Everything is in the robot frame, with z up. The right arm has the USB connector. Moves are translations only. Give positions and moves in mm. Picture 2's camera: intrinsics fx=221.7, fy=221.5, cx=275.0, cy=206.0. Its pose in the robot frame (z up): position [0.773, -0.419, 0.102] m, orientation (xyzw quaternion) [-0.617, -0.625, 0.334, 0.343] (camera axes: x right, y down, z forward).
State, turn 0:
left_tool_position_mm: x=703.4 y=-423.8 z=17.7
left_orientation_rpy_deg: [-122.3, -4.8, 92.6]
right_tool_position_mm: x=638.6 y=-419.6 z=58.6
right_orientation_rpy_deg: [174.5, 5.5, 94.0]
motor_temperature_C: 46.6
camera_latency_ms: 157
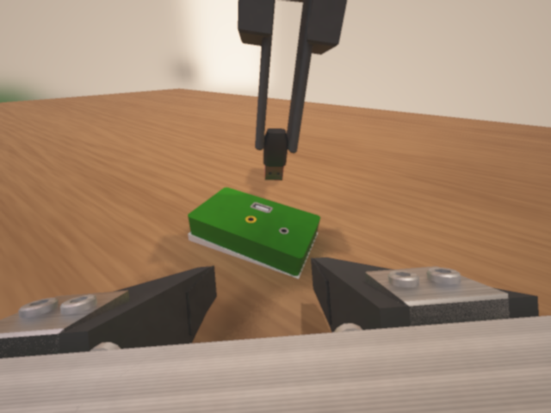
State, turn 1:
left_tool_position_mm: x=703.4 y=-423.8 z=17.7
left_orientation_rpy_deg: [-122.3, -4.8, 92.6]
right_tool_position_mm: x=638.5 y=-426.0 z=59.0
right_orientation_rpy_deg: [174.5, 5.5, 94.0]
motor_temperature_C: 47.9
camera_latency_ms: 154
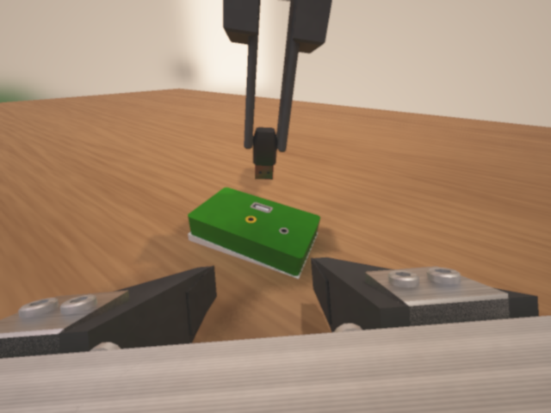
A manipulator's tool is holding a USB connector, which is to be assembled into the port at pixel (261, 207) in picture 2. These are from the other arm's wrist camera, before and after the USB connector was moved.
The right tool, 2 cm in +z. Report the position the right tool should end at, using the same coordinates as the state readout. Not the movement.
x=638.5 y=-426.0 z=79.0

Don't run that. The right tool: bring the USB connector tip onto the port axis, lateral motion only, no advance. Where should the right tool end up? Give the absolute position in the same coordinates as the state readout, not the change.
x=645.6 y=-426.3 z=58.8
